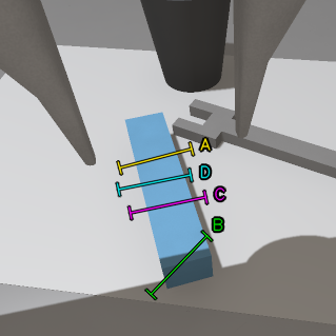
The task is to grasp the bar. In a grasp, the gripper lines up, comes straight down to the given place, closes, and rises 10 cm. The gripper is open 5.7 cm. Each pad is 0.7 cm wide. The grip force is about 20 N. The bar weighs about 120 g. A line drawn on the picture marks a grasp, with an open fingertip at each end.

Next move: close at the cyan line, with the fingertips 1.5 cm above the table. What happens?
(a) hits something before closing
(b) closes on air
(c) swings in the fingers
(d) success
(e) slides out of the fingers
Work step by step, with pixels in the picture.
Open fingertips: [118, 189] and [190, 174]
Way in: clear.
The fingers overlap it by 1.1 cm from their tips.
Width at the pads: 3.3 cm
Once gripped, the pads press on it head-on.
Weight: about 120 g
Center of mass: [164, 190], 0.9 cm horizontally from the middle of where it's gripped
The pads can hold that.
Answer: d
